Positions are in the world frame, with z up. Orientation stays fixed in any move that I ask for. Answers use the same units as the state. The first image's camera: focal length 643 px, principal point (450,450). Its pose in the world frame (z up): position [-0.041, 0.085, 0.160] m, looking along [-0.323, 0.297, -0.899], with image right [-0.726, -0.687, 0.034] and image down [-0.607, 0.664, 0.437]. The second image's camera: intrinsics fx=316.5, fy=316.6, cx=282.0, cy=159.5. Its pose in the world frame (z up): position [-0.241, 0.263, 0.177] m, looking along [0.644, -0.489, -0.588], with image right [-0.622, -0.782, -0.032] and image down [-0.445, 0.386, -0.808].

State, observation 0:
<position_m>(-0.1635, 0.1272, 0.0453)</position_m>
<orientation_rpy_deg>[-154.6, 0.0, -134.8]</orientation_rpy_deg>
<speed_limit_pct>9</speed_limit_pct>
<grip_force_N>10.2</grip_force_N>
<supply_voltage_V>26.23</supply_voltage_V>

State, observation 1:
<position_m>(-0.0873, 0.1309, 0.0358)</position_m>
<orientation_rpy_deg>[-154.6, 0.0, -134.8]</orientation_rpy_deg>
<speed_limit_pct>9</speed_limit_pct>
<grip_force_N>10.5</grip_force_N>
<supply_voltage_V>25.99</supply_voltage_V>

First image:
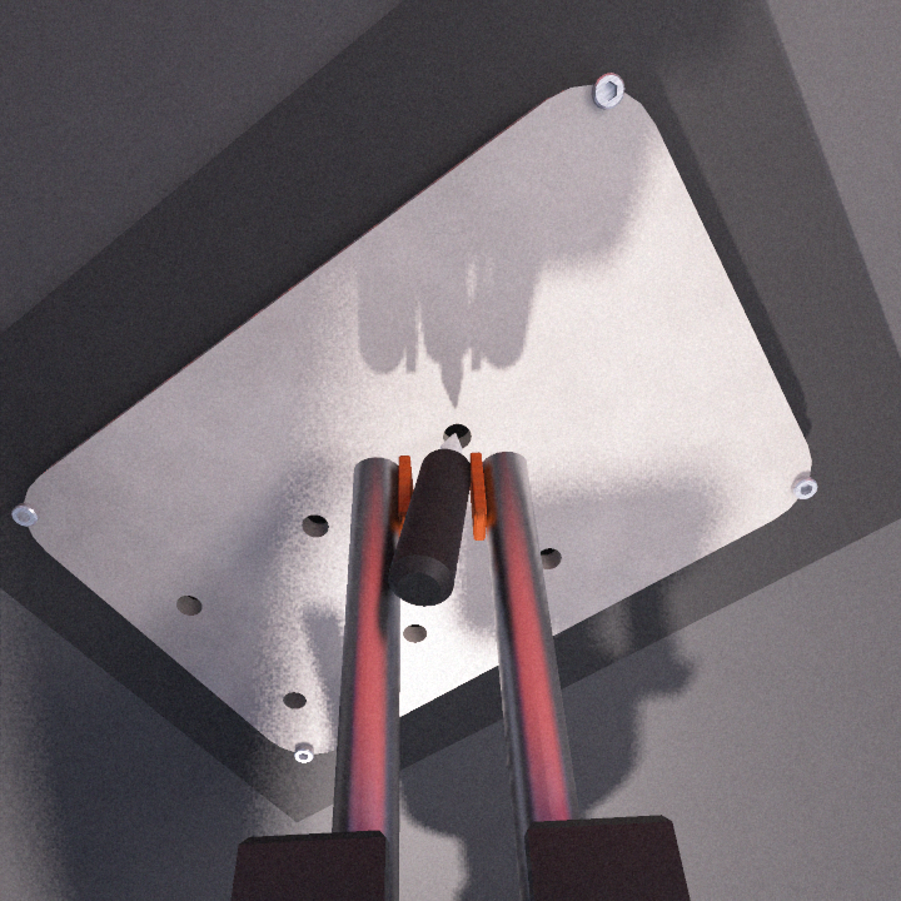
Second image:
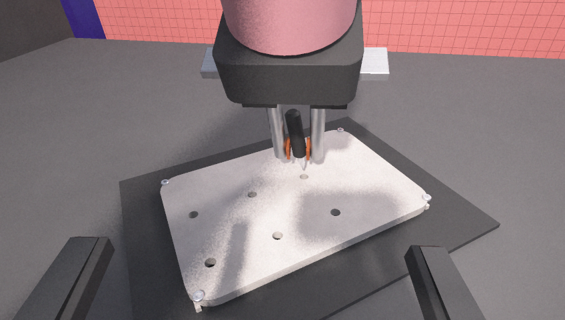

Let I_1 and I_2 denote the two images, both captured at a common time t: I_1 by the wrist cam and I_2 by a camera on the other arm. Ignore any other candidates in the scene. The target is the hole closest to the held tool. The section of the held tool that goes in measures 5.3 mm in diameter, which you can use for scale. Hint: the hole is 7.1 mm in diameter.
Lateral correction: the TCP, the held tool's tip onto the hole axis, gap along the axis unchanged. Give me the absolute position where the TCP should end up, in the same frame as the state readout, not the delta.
(-0.0898, 0.1324, 0.0358)

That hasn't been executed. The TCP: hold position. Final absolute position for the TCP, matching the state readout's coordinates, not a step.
(-0.0873, 0.1309, 0.0358)

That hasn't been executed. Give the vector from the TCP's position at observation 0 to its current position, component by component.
(0.0762, 0.0037, -0.0095)
